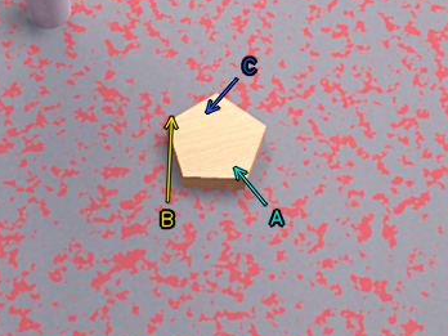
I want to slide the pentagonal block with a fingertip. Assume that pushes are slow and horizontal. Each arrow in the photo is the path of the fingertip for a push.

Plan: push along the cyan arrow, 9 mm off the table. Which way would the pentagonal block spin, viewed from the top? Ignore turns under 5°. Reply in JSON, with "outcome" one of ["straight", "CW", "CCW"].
{"outcome": "straight"}
